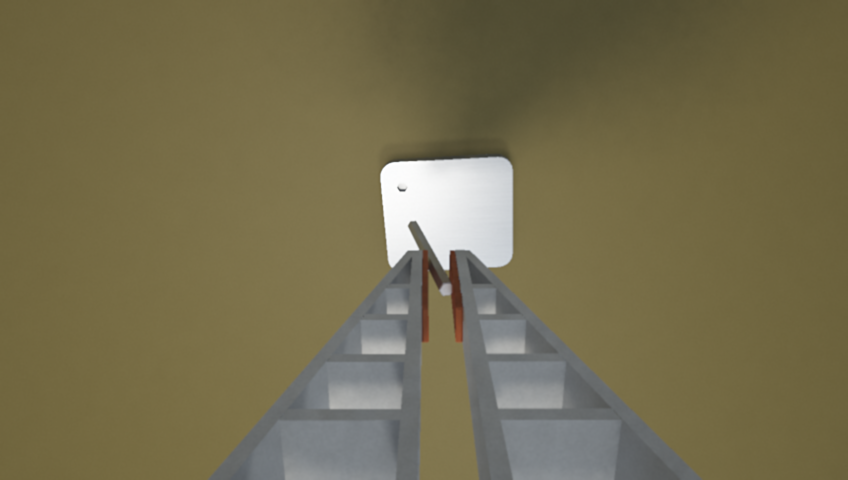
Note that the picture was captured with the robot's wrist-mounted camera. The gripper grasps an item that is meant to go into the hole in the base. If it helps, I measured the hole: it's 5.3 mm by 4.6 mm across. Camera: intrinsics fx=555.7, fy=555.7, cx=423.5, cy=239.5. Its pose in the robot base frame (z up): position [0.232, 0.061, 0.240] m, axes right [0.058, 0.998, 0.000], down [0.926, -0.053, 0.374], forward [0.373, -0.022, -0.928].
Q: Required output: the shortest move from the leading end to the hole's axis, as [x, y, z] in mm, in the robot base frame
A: [-2.1, -5.4, 0.0]
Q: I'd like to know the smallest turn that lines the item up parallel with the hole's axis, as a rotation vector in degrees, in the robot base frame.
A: [11, 0, 0]
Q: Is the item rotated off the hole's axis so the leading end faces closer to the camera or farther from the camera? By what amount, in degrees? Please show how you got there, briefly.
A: Leading end at (413, 225)
50 mm back along its center line: (444, 284)
If it were straight, that would be at (409, 287)
The difference has a component of 3.7 px closer to the camera
At about 3.17 px/mm, that's 3.7 / 3.17 = 1.2 mm
Its tail end leans asin(1.2 / 50) = 1° that way, so its leading end points farther from the camera
Answer: 1° farther
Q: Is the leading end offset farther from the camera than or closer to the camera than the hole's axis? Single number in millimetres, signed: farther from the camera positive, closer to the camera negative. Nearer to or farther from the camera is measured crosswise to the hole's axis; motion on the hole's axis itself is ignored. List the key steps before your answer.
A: Leading end at (413, 225), hole at (402, 187)
Gap along the axis ≈ 42.4 mm
Pushed straight in, it lands at (414, 191)
Its miss has a component of 2.7 px farther from the camera
Scale that way ≈ 2.2 px/mm
Offset = 2.7 / 2.2 = 1.2 mm
Answer: 1.2
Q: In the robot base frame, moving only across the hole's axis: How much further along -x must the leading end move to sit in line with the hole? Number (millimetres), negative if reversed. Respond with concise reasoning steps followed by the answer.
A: Move right ≈ -5.6 mm, along [0.15, 0.99, 0.00]
Move farther from the camera ≈ -1.2 mm, along [0.99, -0.15, 0.00]
x: -5.6 × 0.15 + -1.2 × 0.99 = -2.0 mm
Answer: 2.0
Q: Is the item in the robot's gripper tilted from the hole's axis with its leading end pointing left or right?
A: left
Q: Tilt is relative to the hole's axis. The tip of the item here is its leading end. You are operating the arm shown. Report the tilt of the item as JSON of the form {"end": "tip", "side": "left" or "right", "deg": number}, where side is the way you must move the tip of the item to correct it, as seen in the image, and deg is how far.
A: {"end": "tip", "side": "right", "deg": 11}
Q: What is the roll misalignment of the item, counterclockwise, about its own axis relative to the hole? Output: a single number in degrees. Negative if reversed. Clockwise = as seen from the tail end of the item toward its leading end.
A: -3
